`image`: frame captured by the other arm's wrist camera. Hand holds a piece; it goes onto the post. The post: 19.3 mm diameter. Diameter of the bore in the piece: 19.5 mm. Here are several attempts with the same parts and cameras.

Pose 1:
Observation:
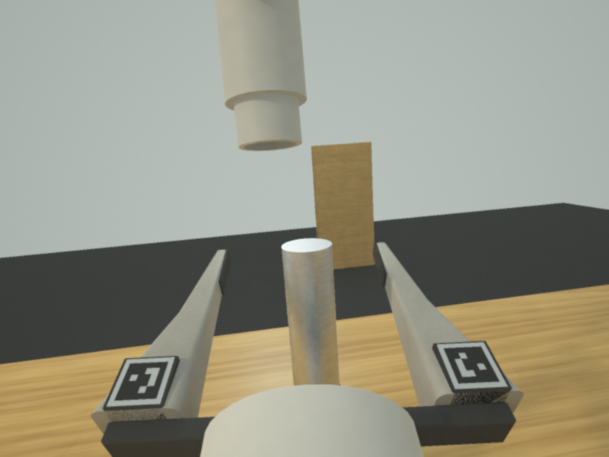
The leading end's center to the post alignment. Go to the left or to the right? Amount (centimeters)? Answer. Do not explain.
1.06 cm right
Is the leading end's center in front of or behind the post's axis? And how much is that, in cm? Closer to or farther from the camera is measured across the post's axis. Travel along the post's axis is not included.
0.36 cm behind
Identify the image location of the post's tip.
[306, 244]

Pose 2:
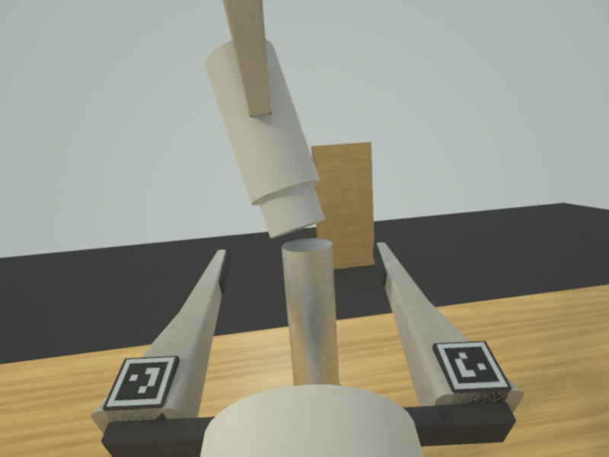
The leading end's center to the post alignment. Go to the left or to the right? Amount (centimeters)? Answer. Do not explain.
0.30 cm right
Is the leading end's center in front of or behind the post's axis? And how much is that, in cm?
1.05 cm behind
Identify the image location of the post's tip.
[306, 244]

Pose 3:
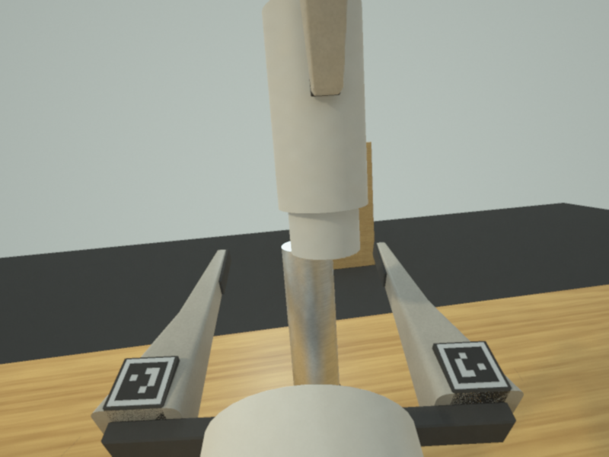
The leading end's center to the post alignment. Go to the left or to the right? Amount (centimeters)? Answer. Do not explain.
0.67 cm left
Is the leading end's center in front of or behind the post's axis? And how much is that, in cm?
1.36 cm in front
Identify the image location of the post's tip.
[306, 244]

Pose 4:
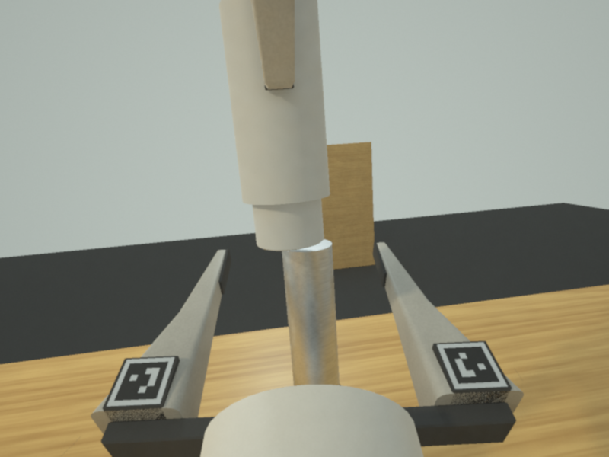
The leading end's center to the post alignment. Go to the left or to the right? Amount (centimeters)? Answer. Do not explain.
0.58 cm right
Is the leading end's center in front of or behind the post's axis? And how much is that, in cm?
1.02 cm in front
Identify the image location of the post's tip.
[306, 244]

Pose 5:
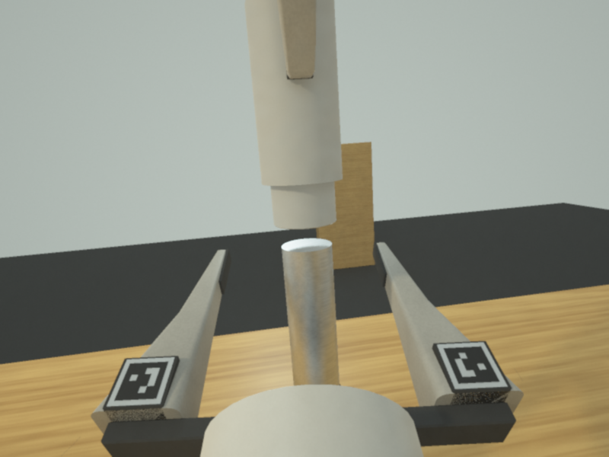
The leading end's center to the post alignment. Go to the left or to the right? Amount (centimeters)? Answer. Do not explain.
0.00 cm
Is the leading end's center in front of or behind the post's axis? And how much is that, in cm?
0.00 cm
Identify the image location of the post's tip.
[306, 244]

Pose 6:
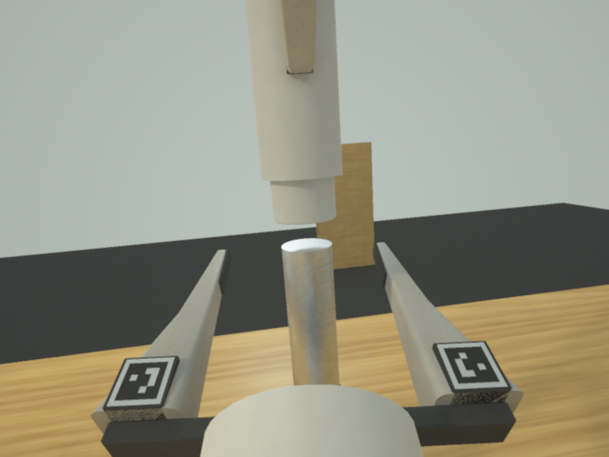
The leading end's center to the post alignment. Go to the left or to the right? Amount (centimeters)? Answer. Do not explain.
0.00 cm
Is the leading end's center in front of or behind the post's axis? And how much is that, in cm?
0.00 cm
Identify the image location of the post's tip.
[306, 244]

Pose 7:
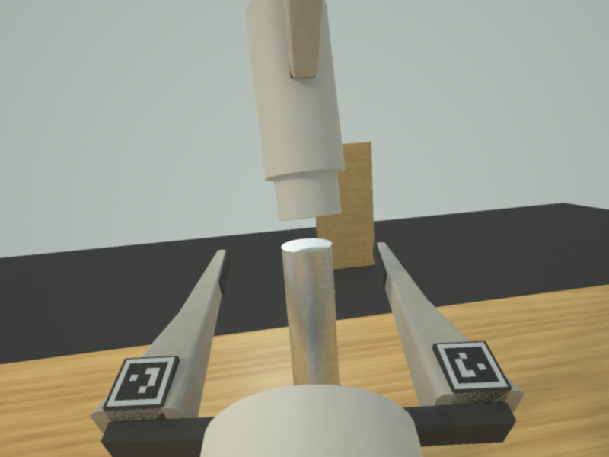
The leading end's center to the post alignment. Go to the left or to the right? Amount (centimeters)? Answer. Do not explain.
0.20 cm left
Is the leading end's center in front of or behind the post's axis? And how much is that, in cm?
0.12 cm in front
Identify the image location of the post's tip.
[306, 244]

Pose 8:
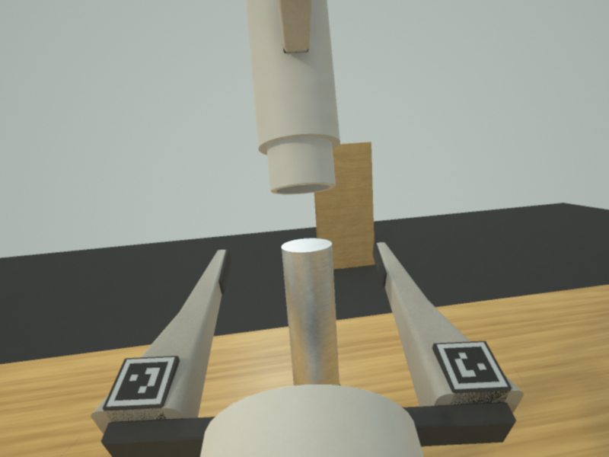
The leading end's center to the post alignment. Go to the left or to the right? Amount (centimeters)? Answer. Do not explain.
0.02 cm left
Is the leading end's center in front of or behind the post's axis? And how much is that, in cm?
0.32 cm in front
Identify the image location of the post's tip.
[306, 244]
